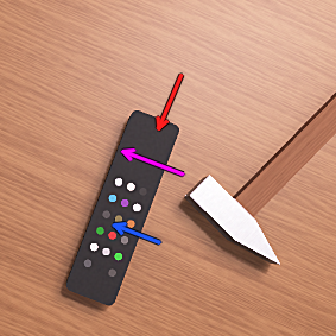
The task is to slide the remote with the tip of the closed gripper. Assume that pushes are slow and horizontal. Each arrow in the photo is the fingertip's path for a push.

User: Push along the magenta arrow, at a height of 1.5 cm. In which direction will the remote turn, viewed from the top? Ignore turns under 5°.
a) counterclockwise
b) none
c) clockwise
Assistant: a
